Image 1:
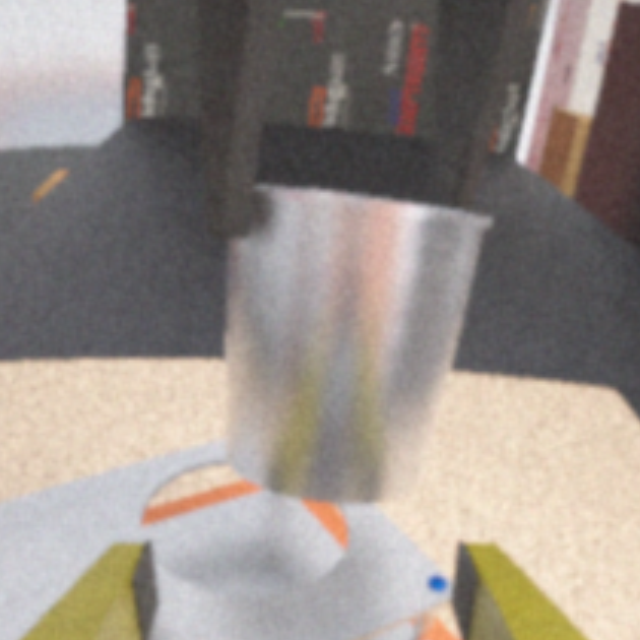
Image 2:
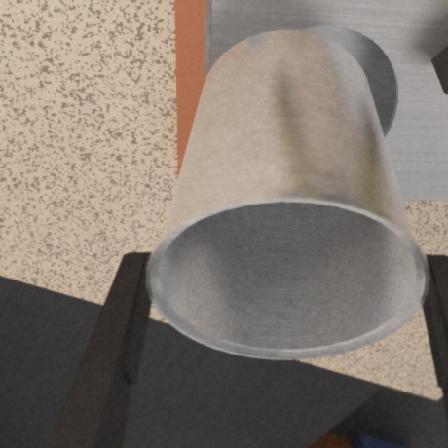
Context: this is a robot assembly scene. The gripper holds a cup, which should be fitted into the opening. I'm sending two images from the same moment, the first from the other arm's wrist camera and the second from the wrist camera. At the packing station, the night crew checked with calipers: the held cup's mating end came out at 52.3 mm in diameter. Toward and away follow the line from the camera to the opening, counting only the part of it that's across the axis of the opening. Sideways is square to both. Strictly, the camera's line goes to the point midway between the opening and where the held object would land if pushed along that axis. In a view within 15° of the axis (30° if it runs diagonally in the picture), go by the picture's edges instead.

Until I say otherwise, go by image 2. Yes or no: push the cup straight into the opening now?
No. Swing the cup's back end 11.5° right and 6.5° towards the camera, pivoting on its leading end. Move the cup 9.7 mm right and 17.3 mm away from the camera. Then slide it straight in.
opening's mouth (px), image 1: (245, 519)
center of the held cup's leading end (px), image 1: (324, 460)
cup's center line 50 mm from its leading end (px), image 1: (348, 272)
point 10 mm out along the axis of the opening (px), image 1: (247, 492)
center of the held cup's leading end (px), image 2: (285, 109)
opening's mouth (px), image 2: (317, 110)
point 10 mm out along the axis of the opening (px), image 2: (323, 123)
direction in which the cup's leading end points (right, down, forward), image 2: [0.02, -0.77, 0.63]
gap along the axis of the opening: 22.9 mm
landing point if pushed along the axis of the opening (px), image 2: (275, 79)
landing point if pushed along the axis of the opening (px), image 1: (314, 526)
